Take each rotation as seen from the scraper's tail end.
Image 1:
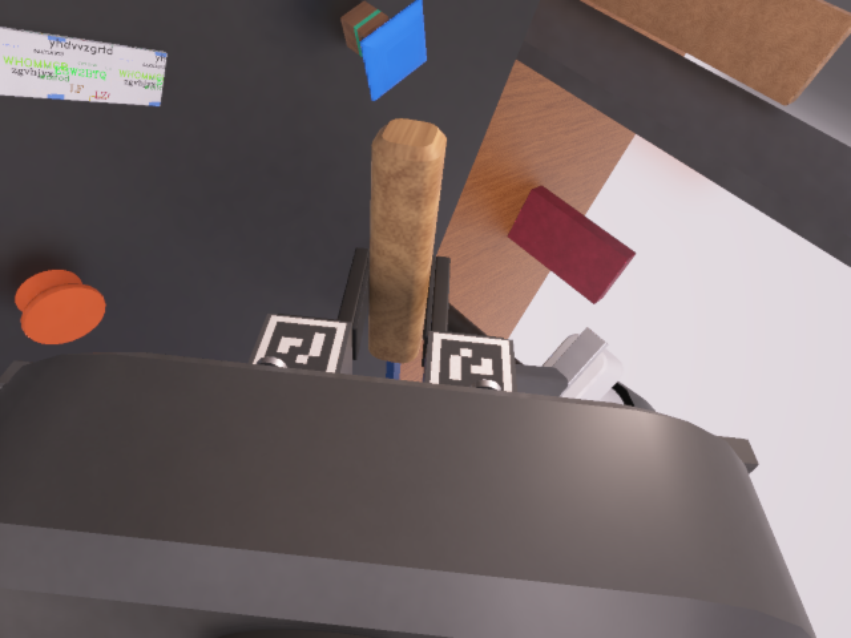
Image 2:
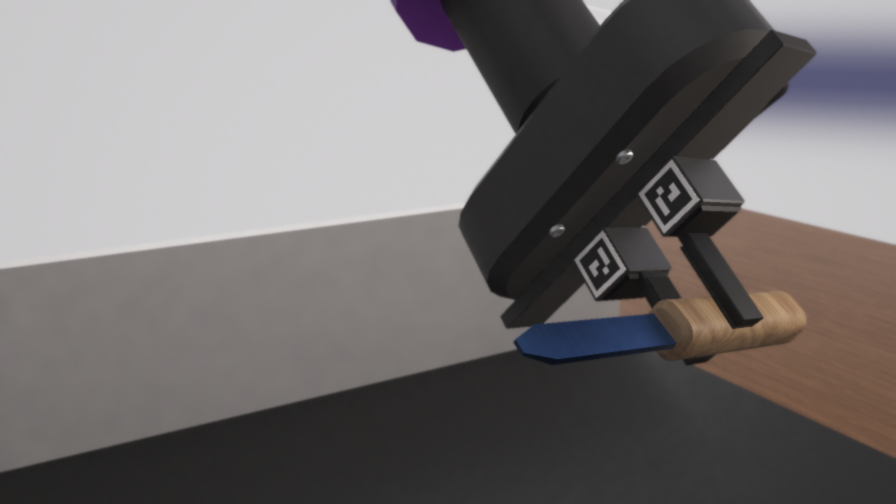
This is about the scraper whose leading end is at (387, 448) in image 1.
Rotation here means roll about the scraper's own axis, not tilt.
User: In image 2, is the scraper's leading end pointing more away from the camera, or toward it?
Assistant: toward
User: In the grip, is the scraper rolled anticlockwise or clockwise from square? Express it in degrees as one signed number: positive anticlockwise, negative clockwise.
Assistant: -8
